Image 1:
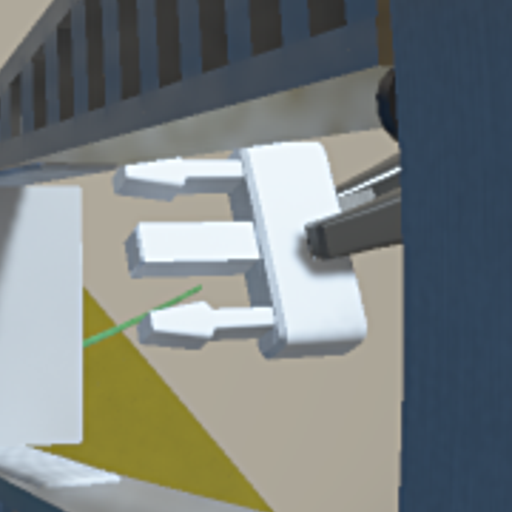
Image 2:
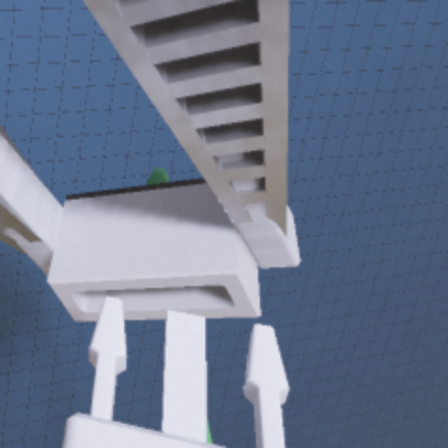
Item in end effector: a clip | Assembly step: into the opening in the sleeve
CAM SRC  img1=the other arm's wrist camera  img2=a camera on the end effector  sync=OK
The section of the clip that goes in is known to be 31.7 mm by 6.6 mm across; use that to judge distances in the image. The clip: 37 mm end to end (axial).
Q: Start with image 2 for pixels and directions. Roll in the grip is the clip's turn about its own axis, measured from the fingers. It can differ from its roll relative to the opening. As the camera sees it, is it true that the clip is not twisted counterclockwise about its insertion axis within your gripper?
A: Yes

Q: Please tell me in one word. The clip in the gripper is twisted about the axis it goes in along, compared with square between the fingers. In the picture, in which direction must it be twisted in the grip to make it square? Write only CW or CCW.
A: CCW

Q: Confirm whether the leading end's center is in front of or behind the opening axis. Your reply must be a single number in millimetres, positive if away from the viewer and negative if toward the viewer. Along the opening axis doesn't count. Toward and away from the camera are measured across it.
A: -8.9

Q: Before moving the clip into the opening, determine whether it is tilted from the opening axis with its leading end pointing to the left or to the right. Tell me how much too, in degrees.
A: Left, 0.8 degrees

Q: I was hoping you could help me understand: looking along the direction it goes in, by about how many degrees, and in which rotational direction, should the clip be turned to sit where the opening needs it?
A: 22.6° counterclockwise

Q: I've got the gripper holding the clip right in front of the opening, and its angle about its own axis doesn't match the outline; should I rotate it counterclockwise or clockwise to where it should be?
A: Rotate it 22.6° counterclockwise.
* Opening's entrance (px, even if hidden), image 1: [69, 313]
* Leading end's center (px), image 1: [132, 251]
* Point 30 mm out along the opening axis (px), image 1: [241, 308]
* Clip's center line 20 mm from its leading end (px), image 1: [247, 248]
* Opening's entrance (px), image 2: [148, 299]
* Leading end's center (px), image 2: [184, 321]
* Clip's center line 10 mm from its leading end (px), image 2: [184, 378]
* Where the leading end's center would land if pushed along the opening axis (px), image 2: [186, 279]
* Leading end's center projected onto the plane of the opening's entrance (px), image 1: [80, 251]

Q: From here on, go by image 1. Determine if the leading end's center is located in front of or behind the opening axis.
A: In front
